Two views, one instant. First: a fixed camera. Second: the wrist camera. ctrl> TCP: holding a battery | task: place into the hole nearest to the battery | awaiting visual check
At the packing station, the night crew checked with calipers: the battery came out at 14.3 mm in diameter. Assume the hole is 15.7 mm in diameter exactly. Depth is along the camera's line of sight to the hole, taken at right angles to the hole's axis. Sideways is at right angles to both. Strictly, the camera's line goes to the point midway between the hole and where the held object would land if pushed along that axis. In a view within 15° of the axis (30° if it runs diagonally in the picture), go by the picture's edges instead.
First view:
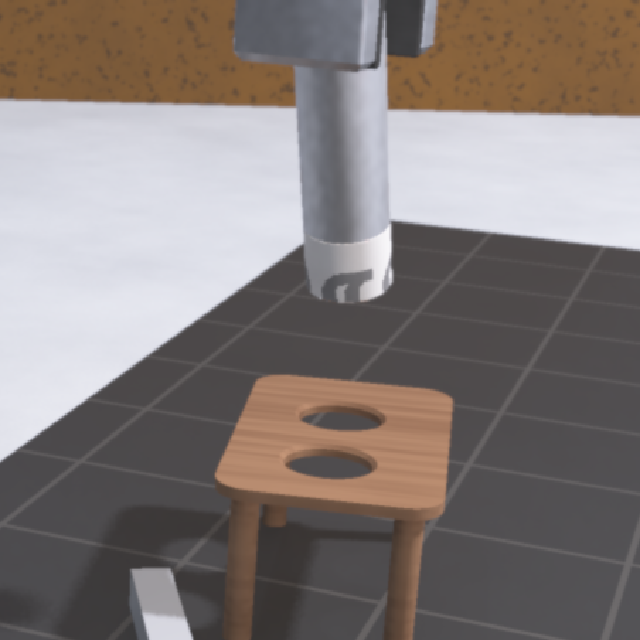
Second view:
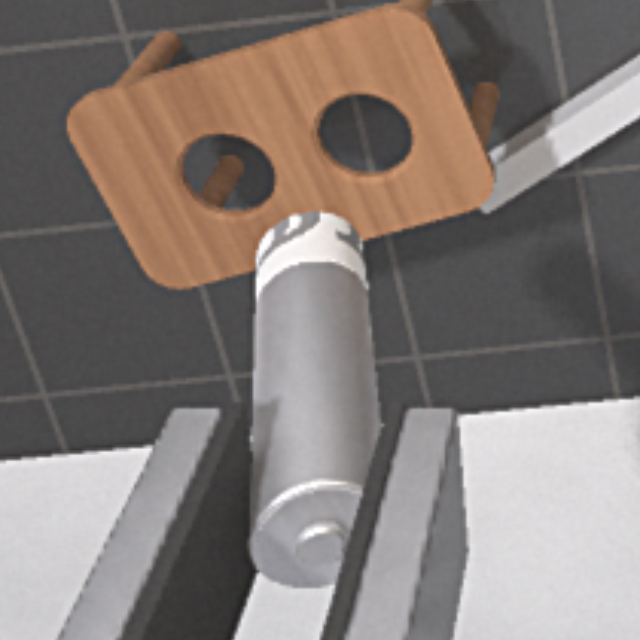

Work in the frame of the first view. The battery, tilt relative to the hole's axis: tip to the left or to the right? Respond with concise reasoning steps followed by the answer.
Tip at (348, 283)
30 mm back along its center line: (342, 119)
If it were straight, that would be at (363, 106)
The difference has a component of 19.6 px to the left
At about 6.24 px/mm, that's 19.6 / 6.24 = 3.1 mm
Its tail end leans asin(3.1 / 30) = 6° that way, so its tip points to the right
=> Right
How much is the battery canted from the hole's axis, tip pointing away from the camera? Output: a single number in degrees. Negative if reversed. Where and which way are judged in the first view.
15
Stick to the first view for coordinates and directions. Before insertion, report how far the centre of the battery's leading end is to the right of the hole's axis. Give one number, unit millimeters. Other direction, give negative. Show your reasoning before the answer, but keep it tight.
Tip at (348, 283), hole at (328, 460)
Gap along the axis ≈ 32.5 mm
Pushed straight in, it lands at (334, 462)
Its miss has a component of 6.1 px to the right
Scale that way ≈ 5.74 px/mm
Offset = 6.1 / 5.74 = 1.1 mm
=> 1.1
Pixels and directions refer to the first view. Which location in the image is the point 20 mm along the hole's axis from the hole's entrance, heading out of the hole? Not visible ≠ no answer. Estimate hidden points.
(336, 352)
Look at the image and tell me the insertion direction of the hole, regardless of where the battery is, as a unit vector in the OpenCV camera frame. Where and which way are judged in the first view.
[-0.03, 0.95, 0.32]
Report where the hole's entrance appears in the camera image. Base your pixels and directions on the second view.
(364, 139)
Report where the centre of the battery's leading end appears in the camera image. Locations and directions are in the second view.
(310, 254)
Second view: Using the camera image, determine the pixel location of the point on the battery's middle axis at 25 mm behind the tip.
(314, 376)
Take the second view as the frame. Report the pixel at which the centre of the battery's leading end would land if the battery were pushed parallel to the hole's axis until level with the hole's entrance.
(363, 133)
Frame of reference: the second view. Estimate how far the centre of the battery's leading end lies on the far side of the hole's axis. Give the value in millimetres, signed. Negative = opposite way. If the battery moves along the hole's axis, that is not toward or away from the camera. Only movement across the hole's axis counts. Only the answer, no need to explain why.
-1.0
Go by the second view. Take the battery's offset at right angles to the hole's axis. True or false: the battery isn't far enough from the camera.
True
